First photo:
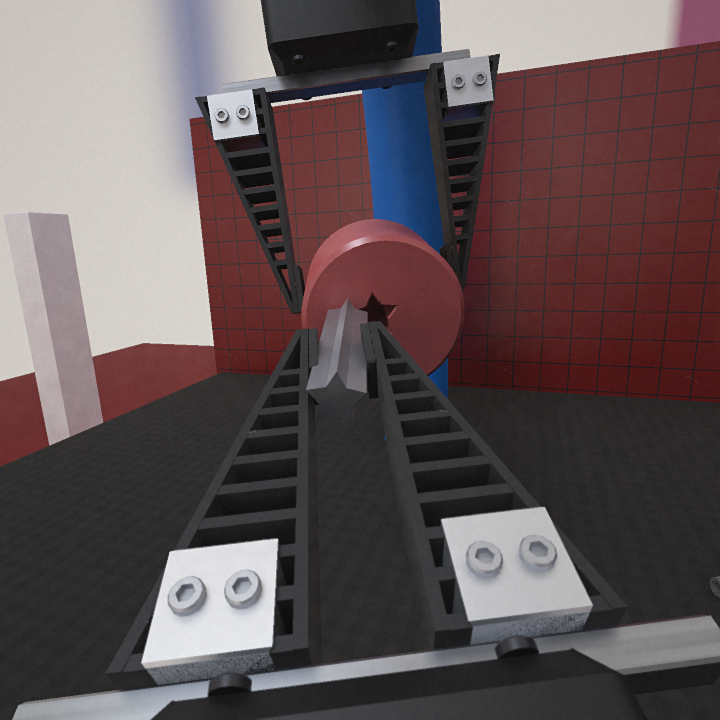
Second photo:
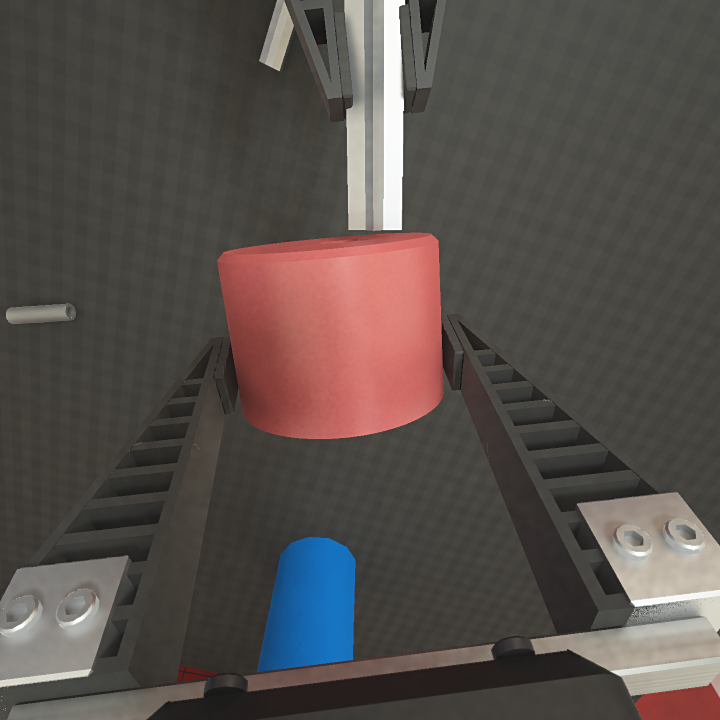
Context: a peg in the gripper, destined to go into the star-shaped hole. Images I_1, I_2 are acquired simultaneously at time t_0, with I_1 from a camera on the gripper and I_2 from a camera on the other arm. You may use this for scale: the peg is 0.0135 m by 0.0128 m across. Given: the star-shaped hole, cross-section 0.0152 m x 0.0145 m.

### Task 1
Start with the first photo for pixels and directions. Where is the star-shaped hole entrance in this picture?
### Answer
(375, 316)

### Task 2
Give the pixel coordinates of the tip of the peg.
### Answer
(347, 317)

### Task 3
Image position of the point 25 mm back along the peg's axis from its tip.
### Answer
(343, 343)

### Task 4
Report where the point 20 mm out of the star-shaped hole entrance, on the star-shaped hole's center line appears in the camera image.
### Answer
(380, 336)

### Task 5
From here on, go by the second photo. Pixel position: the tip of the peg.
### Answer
(375, 229)

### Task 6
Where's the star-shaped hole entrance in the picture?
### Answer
(339, 241)

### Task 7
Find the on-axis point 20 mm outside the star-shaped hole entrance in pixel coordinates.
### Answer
(331, 159)

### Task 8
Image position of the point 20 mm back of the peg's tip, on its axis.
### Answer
(375, 145)

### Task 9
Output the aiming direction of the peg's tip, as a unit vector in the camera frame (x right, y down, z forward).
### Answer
[0.01, 0.95, 0.30]

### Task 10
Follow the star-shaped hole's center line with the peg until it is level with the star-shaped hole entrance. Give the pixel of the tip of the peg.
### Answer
(376, 238)

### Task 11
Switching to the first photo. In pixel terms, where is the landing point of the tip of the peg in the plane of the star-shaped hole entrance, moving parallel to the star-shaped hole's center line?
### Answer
(347, 315)

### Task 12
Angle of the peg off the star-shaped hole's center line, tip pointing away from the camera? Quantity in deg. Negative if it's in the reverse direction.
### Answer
1.1

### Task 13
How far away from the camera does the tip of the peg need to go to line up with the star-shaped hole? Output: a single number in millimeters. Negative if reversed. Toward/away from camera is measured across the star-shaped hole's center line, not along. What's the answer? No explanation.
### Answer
2.4

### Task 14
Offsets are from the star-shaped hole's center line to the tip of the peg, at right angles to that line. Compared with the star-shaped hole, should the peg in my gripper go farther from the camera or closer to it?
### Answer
It should go farther from the camera.

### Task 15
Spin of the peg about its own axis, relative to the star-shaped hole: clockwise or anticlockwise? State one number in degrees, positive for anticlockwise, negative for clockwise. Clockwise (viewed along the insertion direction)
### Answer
-10.1

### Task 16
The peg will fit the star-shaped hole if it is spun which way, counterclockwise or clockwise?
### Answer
counterclockwise

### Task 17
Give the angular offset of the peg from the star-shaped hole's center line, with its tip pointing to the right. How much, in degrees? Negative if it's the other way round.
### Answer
4.1

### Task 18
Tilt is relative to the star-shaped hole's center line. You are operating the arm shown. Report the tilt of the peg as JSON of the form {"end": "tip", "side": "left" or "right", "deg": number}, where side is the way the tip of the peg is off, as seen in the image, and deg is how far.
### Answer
{"end": "tip", "side": "right", "deg": 4.1}
